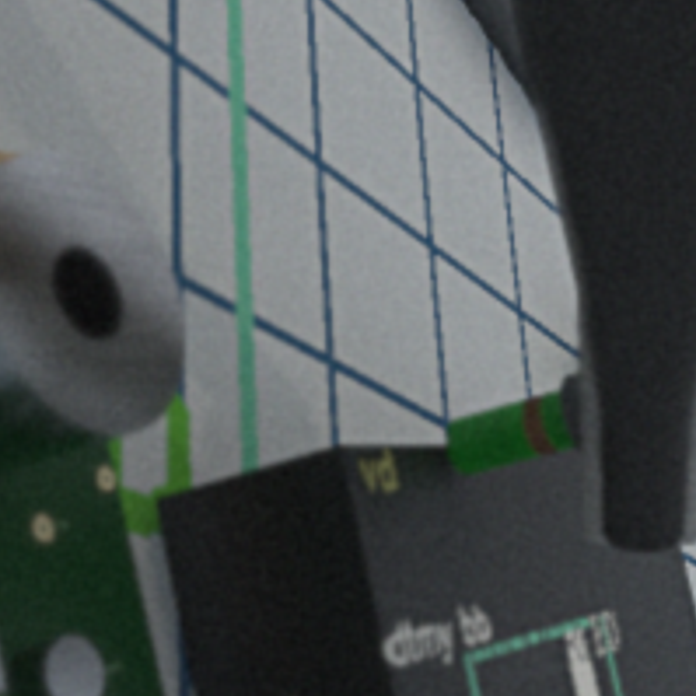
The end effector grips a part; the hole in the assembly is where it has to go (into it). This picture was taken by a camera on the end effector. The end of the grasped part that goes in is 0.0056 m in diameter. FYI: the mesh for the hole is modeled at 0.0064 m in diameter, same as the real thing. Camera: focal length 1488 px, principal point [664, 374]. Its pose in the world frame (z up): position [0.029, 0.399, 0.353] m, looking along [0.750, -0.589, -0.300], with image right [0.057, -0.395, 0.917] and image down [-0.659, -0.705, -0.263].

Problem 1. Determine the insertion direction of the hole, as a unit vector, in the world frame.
[0.00, 0.00, -1.00]

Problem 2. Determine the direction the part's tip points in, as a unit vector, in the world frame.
[0.01, 0.00, -1.00]

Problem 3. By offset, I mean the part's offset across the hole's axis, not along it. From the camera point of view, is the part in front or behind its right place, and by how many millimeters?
Behind, 42.9 mm

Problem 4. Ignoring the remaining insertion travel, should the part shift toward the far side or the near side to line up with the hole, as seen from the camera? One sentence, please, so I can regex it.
It should shift toward the near side.

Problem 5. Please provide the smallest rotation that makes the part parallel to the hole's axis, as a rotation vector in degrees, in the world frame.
[0, 1, 0]

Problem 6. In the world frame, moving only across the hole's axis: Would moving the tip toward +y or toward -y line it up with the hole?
+y
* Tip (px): [459, 447]
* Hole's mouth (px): [89, 293]
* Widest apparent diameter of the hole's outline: 97 px
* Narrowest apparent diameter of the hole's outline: 60 px
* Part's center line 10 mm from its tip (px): [554, 421]
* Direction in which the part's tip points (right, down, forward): [-0.92, 0.25, 0.31]
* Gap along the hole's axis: 1.5 mm
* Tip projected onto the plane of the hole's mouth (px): [446, 451]
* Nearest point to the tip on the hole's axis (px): [107, 286]
